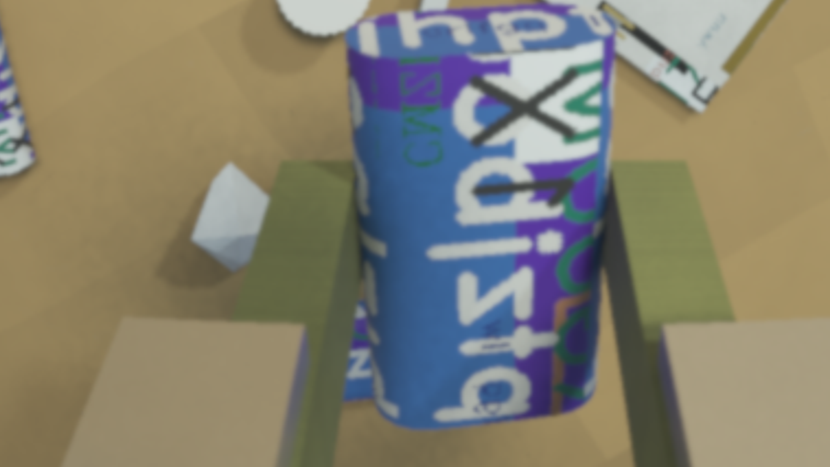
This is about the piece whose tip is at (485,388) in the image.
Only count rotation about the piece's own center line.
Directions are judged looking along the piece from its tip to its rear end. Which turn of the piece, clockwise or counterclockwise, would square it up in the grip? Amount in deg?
counterclockwise, 9°

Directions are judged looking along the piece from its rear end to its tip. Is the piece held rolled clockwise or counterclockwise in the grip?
counterclockwise

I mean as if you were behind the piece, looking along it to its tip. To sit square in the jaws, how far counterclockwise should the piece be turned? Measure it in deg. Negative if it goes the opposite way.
-9
